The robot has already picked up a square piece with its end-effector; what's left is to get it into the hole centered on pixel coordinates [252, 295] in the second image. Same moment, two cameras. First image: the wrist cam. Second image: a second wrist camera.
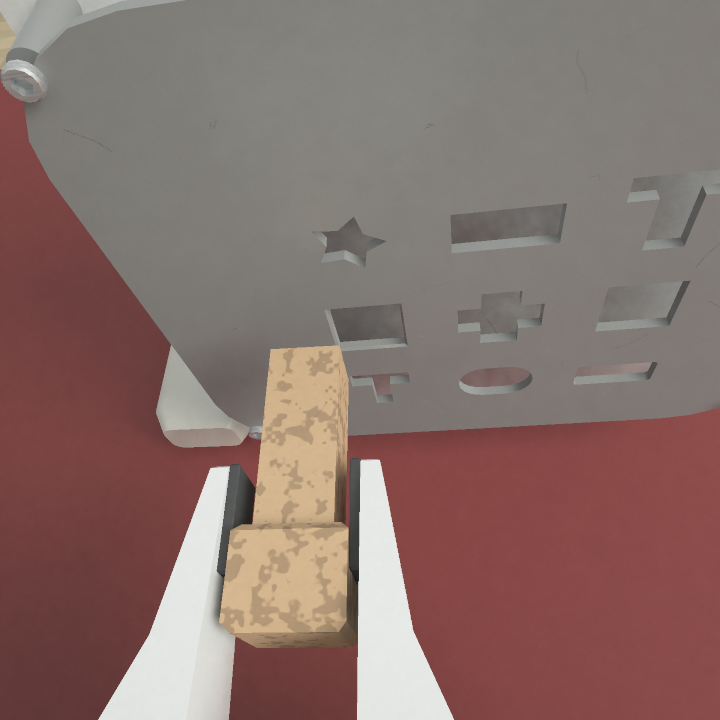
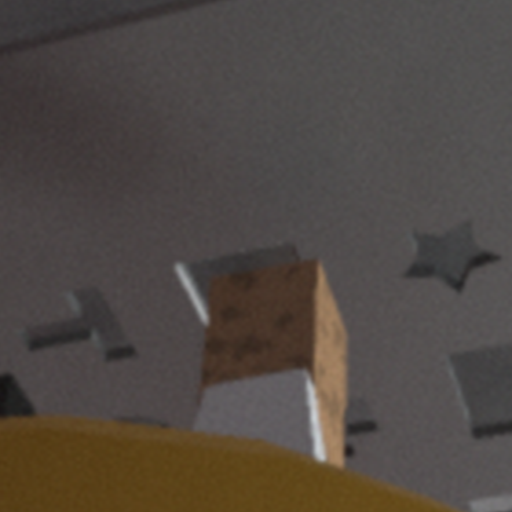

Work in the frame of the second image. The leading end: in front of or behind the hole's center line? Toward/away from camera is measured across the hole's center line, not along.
In front

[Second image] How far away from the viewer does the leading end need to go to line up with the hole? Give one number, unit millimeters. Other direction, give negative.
10

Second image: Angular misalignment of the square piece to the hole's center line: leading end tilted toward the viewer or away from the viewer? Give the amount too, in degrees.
0.0°

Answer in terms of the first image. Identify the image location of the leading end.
x=311, y=365

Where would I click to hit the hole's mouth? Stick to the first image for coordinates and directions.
x=367, y=328

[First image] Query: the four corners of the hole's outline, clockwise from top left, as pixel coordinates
x=327, y=311, x=399, y=305, x=405, y=345, x=339, y=350

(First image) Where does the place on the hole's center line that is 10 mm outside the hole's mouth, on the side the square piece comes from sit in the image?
x=367, y=378

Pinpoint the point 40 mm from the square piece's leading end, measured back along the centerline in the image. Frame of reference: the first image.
x=294, y=640

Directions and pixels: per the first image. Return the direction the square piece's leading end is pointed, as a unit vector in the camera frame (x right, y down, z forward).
[0.01, -0.85, 0.53]

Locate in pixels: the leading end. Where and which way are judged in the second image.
x=279, y=305

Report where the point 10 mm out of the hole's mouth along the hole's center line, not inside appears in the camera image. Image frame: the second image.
x=247, y=365

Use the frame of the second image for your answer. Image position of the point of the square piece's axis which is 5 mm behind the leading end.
x=277, y=343

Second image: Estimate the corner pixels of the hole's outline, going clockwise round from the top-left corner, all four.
x=179, y=267, x=289, y=245, x=322, y=322, x=218, y=342

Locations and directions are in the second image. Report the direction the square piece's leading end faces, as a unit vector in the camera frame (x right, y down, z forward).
[0.03, -0.74, 0.67]

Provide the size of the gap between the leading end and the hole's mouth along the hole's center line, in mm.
11 mm

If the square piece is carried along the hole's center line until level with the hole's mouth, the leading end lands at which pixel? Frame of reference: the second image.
x=283, y=230

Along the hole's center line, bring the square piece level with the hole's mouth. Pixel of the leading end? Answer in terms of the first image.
x=314, y=311

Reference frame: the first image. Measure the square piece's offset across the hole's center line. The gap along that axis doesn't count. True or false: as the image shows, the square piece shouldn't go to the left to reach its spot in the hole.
True

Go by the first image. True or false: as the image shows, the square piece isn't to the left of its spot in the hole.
False
